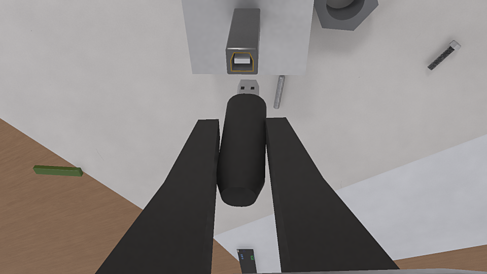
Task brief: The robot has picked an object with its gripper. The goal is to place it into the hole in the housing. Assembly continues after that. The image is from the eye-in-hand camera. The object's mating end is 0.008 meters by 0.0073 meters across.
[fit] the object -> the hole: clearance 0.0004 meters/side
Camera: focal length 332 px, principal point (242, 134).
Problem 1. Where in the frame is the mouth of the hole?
(241, 62)
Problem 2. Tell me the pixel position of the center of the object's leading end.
(248, 87)
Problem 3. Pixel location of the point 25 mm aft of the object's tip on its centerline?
(244, 132)
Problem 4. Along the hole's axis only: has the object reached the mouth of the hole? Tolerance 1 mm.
no
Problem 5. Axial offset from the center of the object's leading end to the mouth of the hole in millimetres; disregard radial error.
17.6 mm
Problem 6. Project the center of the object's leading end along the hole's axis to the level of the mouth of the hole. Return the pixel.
(250, 62)
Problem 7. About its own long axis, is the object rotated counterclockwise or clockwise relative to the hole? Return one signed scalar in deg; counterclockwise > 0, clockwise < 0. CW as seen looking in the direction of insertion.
0
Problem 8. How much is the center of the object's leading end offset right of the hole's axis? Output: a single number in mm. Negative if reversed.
3.6
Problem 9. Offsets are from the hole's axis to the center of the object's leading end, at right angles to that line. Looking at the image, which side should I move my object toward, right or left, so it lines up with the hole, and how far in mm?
Left, 3.6 mm
